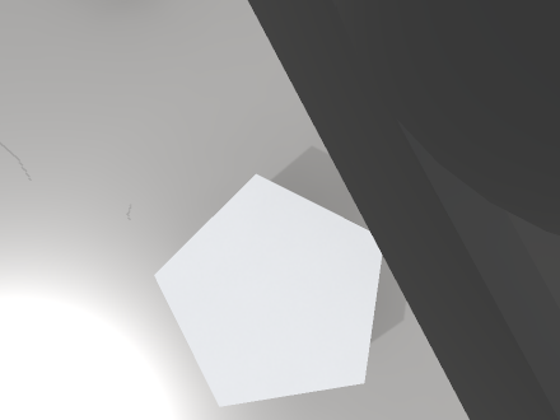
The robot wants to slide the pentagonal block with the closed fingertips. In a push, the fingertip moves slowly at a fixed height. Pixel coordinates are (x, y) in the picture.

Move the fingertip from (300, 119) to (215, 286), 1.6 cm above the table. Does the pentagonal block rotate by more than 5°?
Yes
